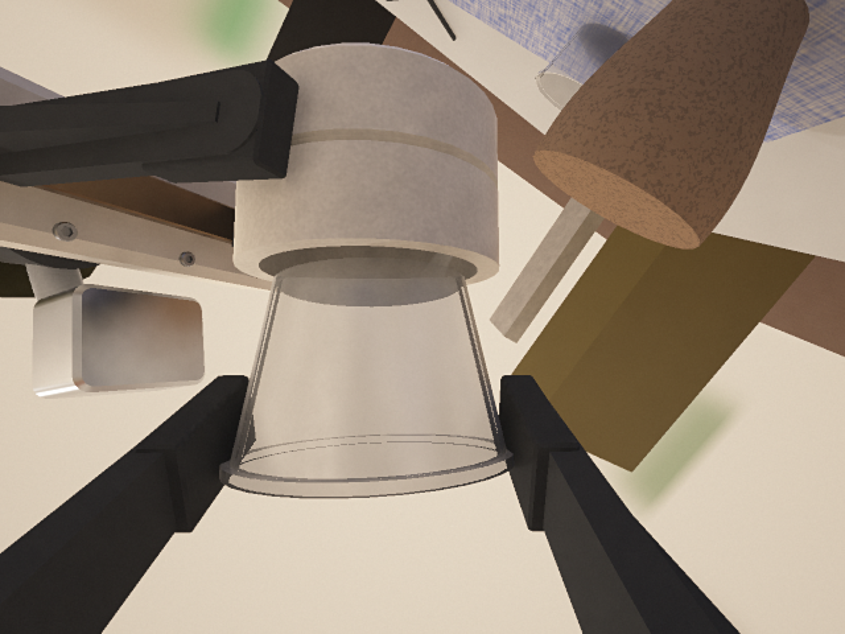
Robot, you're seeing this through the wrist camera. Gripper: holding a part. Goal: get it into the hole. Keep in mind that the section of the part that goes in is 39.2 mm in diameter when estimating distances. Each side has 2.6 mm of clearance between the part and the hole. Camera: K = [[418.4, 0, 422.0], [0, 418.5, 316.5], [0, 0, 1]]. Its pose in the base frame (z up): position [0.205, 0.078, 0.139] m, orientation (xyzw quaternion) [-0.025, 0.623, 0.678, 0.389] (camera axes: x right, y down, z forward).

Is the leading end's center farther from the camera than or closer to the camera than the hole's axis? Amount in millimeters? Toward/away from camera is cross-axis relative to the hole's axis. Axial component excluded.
0 mm
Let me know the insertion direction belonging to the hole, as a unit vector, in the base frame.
[0.60, 0.00, -0.80]
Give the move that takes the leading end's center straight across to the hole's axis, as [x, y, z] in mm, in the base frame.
[0.1, 0.0, 0.1]
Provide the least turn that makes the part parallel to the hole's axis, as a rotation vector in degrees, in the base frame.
[-2, 3, -2]
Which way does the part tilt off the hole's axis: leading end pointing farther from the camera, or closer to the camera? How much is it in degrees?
Farther, 4°
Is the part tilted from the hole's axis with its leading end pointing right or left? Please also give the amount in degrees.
Left, 1°
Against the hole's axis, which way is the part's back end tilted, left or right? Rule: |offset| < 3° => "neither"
neither
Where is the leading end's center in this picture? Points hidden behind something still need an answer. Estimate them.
(371, 285)
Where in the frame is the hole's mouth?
(371, 273)
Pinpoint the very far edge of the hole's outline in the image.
(371, 289)
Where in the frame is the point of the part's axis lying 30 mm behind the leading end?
(373, 433)
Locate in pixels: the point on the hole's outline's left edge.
(262, 270)
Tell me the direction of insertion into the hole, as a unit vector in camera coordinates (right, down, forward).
[0.00, -1.00, 0.09]
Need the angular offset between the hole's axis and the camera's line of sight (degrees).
79°
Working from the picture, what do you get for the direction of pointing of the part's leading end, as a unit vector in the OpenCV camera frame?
[-0.03, -0.99, 0.16]
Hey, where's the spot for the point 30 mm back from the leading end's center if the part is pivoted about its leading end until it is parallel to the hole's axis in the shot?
(370, 431)
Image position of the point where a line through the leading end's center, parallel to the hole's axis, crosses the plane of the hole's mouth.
(372, 273)
